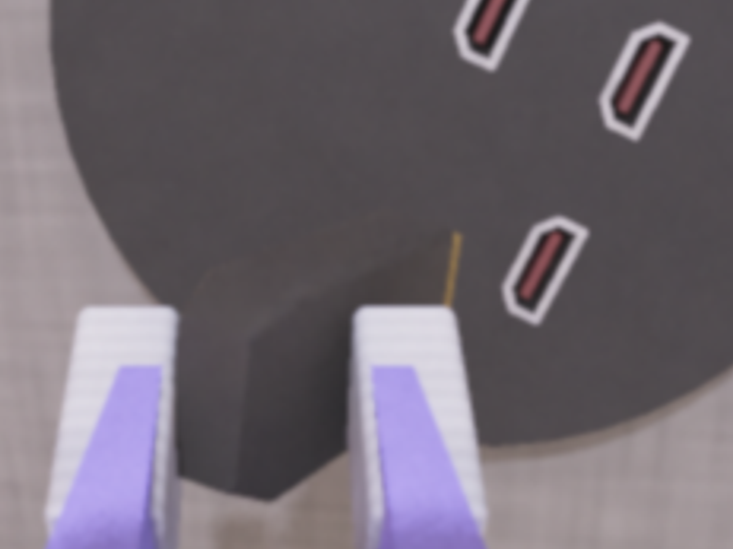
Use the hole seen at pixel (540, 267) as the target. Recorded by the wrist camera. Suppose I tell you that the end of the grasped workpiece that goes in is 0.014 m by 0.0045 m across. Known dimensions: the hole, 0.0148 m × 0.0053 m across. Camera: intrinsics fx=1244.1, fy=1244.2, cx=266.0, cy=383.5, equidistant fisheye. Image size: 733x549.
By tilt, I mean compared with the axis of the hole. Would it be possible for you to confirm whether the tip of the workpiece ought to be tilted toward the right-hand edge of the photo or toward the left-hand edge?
It ought to be tilted toward the left-hand edge.
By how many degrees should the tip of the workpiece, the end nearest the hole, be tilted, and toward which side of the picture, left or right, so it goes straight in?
18.9° to the left
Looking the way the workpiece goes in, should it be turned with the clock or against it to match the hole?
With it
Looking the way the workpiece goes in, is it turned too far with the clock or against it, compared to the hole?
Against it
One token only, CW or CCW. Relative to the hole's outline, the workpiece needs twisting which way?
CW
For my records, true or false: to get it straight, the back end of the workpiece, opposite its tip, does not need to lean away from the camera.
False
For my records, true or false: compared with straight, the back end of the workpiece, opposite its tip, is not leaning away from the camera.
True
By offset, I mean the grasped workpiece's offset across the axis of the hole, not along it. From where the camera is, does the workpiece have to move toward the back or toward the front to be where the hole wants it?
back
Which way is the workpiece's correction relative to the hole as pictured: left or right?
Right
